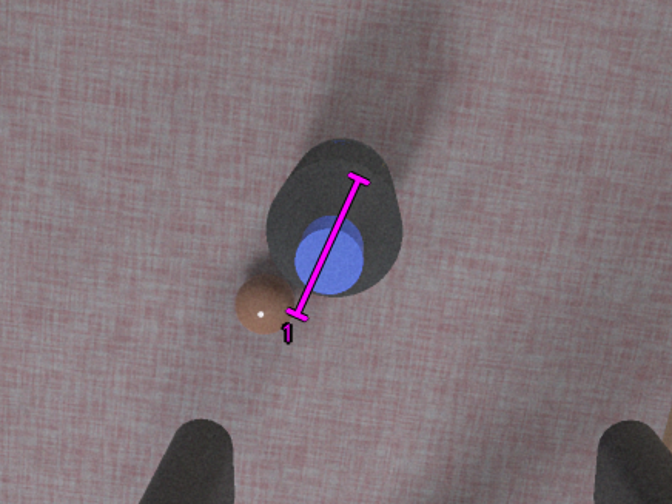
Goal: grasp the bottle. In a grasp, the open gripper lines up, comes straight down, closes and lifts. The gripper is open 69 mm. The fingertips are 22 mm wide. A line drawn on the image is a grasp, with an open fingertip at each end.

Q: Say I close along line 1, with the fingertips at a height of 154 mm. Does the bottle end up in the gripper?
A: Yes
